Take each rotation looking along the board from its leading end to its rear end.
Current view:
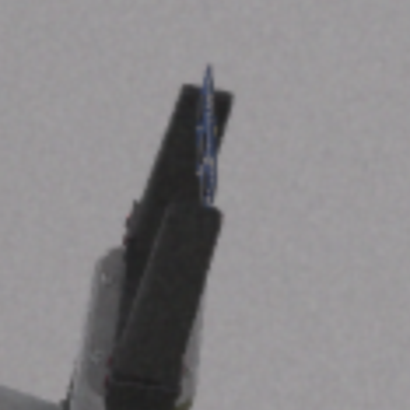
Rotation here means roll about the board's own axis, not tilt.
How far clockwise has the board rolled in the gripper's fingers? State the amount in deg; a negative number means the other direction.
-8
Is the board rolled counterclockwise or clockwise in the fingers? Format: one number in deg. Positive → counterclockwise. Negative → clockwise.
8
